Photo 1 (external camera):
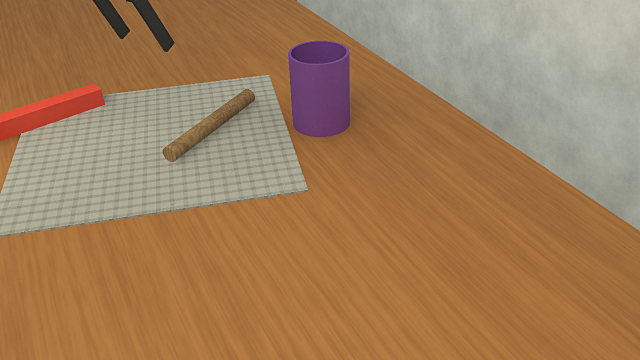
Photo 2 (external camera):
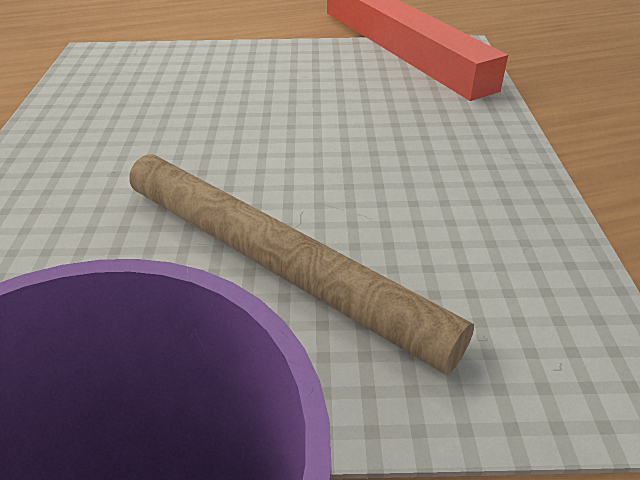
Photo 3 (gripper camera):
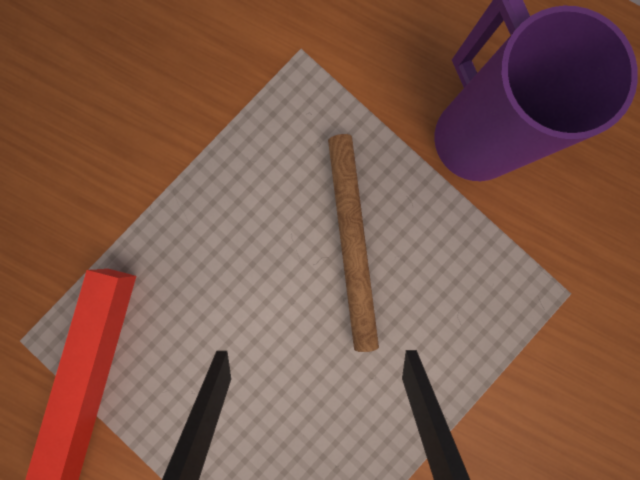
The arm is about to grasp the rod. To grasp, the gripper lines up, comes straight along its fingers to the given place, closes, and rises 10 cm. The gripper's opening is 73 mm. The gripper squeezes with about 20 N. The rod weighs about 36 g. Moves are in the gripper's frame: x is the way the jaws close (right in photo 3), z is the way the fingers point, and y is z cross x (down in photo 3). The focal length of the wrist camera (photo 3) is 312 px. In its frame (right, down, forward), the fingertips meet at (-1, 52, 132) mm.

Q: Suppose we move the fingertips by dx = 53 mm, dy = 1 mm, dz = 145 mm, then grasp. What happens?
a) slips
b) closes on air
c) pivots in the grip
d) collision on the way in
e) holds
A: e
